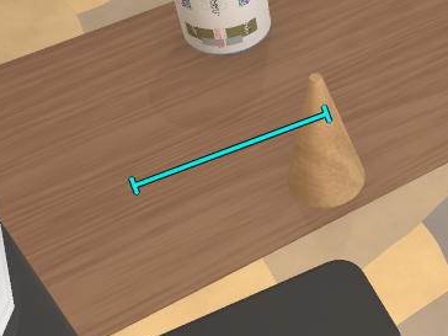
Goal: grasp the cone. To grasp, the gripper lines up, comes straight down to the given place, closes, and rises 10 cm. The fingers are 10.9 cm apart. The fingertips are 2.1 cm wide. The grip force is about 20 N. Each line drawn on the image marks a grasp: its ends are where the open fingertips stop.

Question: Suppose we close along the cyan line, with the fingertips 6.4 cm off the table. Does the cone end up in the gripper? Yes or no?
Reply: No
